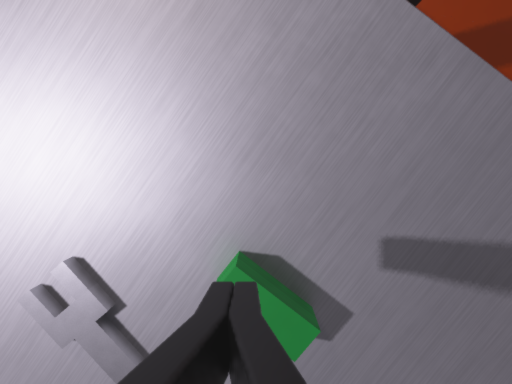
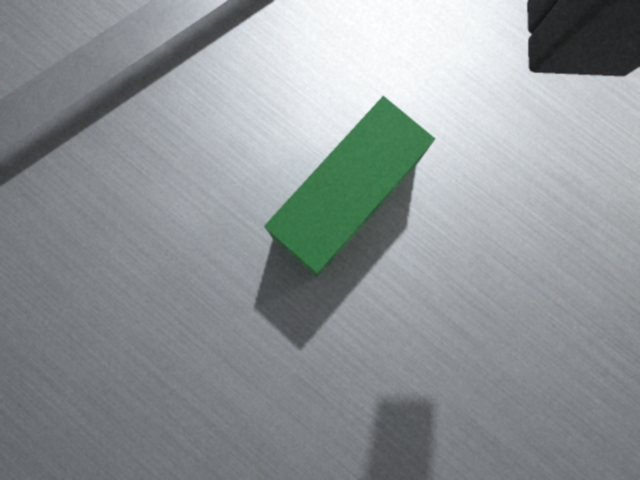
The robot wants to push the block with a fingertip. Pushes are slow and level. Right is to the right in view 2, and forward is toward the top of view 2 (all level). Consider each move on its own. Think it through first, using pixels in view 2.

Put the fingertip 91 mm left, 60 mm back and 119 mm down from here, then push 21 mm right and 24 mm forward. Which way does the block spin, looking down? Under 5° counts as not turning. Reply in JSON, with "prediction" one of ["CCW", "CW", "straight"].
Center of mass: [348, 192]
Path: [256, 296] to [301, 246]
The line of the push goes through the center of mass.
That leaves almost no lever to turn it.
Answer: {"prediction": "straight"}

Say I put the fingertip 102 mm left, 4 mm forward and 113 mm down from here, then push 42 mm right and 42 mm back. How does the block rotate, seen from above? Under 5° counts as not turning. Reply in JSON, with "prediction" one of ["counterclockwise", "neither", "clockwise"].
Center of mass: [348, 192]
Path: [236, 162] to [323, 247]
Looking along the push, its line passes 26 mm right of the center of mass.
Pushing on the right turns it counterclockwise.
Answer: {"prediction": "counterclockwise"}

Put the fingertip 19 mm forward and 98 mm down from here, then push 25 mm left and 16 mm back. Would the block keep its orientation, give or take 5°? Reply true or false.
Center of mass: [348, 192]
Path: [452, 120] to [399, 154]
The line of the push goes through the center of mass.
That leaves almost no lever to turn it.
Answer: true

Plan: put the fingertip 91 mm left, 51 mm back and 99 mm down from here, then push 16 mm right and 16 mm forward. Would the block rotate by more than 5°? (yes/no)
Center of mass: [348, 192]
Path: [251, 273] to [289, 237]
Looking along the push, its line passes 3 mm left of the center of mass.
That leaves almost no lever to turn it.
Answer: no

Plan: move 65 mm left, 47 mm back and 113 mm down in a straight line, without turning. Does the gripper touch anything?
Path of the gripper's tip: [577, 36] to [311, 267]
Height above the table: 128 mm to 15 mm
After 110 mm, a finger hits the block at [365, 218].
Answer: Yes
